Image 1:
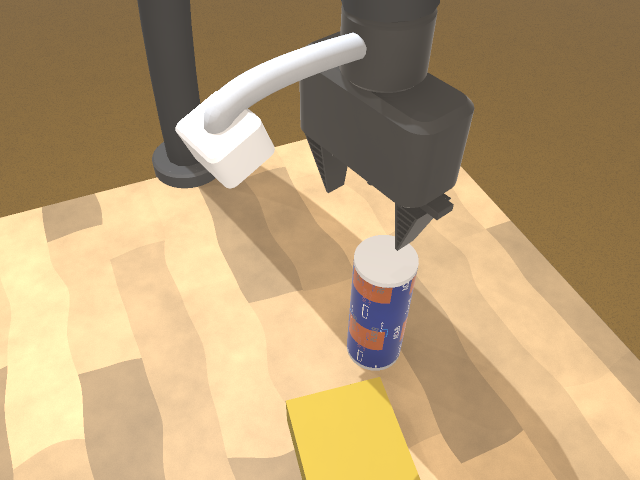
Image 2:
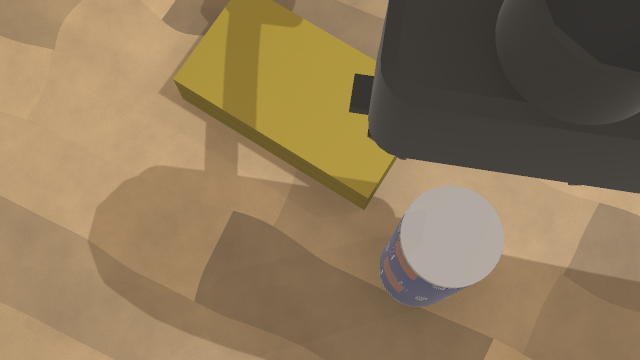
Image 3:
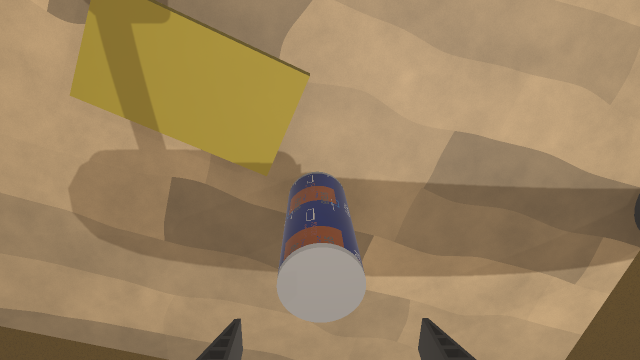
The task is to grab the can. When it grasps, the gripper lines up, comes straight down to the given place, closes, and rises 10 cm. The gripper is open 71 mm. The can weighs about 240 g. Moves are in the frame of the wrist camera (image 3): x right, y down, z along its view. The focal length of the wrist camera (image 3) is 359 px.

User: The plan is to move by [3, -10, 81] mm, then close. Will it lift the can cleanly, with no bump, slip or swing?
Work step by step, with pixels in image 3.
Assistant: Open fingertips: [274, 262] and [388, 262]
Their height above the table: 119 mm
Way in: clear.
The fingers overlap it by 15 mm from their tips.
Width at the pads: 53 mm
Once gripped, the pads press on it head-on.
Weight: about 240 g
Center of mass: [318, 232], 7 mm horizontally from the middle of where it's gripped
The pads can hold that.
Answer: Yes

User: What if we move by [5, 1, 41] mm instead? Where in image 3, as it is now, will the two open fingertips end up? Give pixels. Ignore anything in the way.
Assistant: [268, 301] and [406, 301]

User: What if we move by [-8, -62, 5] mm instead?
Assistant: [223, 177] and [396, 178]
